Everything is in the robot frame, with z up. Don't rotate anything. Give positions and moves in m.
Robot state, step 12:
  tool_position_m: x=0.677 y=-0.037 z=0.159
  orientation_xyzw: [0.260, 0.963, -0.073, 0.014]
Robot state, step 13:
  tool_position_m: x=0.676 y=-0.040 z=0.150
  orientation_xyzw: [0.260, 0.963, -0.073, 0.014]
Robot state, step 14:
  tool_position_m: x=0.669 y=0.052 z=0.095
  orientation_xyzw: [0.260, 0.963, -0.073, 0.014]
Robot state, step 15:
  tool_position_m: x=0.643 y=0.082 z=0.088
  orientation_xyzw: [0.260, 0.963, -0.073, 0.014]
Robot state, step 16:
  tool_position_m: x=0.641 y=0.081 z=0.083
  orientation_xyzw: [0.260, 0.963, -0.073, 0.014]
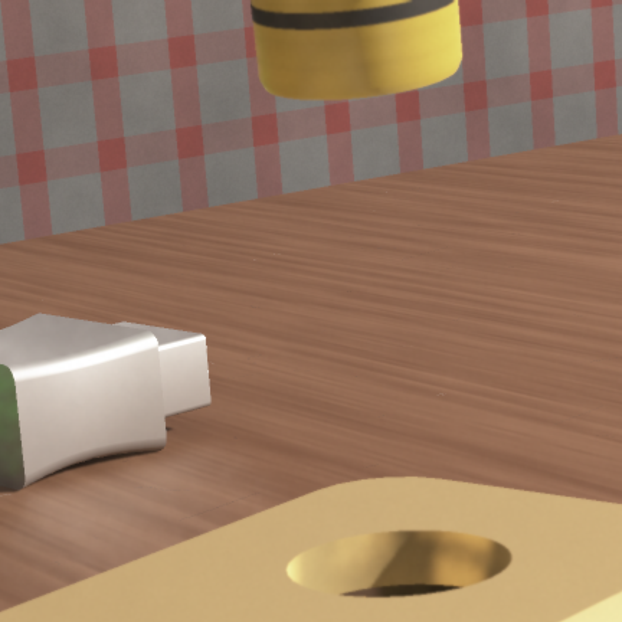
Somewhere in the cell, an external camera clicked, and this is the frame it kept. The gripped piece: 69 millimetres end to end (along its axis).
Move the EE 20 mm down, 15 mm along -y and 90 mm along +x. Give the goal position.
x=0.731 y=0.066 z=0.063

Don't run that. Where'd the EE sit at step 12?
x=0.677 y=-0.037 z=0.159

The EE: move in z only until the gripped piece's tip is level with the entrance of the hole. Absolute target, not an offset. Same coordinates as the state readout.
x=0.641 y=0.081 z=0.034
